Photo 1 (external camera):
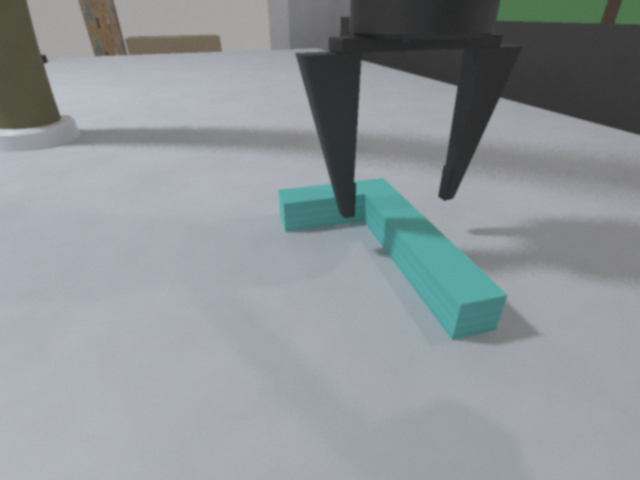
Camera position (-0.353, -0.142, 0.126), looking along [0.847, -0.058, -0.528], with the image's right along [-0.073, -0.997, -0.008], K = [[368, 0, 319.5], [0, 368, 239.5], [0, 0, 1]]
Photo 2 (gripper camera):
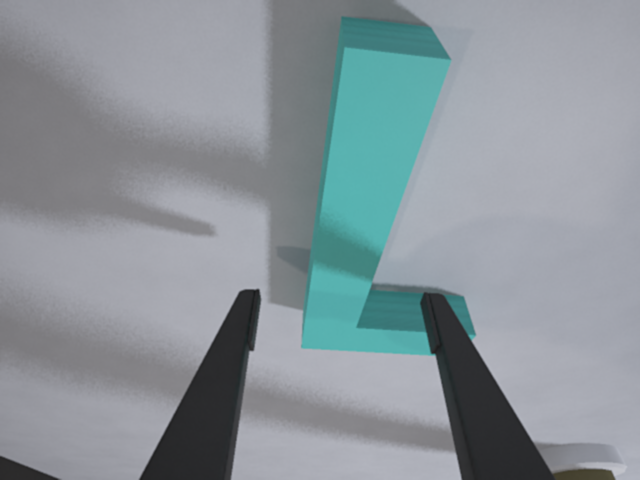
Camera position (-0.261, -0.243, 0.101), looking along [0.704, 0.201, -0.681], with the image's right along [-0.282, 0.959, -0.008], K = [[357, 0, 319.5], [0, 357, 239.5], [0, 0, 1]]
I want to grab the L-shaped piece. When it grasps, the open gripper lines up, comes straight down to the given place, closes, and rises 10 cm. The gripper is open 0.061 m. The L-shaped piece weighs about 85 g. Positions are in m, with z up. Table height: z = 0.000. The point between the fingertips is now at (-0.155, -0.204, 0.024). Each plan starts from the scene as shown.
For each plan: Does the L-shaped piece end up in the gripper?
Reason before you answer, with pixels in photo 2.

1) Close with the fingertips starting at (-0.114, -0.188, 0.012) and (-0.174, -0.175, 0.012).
Open fingertips: (345, 325) and (429, 254)
Their height above the table: 0.012 m
Way in: a finger hits the L-shaped piece at (339, 341).
Answer: No

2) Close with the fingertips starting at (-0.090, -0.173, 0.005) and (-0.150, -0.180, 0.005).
Open fingertips: (355, 338) and (388, 273)
Their height above the table: 0.005 m
Way in: clear.
The fingers overlap it by 0.017 m from their tips.
Width at the pads: 0.022 m
Once gripped, the pads press on it head-on.
Weight: about 85 g
Center of mass: (366, 268), 0.042 m horizontally from the middle of where it's gripped
The pads can hold that.
Answer: Yes

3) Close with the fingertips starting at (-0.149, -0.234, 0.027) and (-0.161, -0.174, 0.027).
Open fingertips: (257, 297) and (420, 307)
Their height above the table: 0.027 m
Way in: clear.
Between the pads: nothing. They close 0.006 m short of it.
Answer: No

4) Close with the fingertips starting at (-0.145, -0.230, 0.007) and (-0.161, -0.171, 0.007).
Open fingertips: (272, 262) and (417, 265)
Their height above the table: 0.007 m
Way in: clear.
The fingers overlap it by 0.015 m from their tips.
Width at the pads: 0.023 m
Once gripped, the pads press on it head-on.
Weight: about 85 g
Center of mass: (366, 268), 0.012 m horizontally from the middle of where it's gripped
The pads can hold that.
Answer: Yes

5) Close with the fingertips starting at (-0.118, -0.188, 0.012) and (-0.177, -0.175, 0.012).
Open fingertips: (347, 321) and (433, 248)
Their height above the table: 0.012 m
Way in: a finger hits the L-shaped piece at (341, 337).
Answer: No
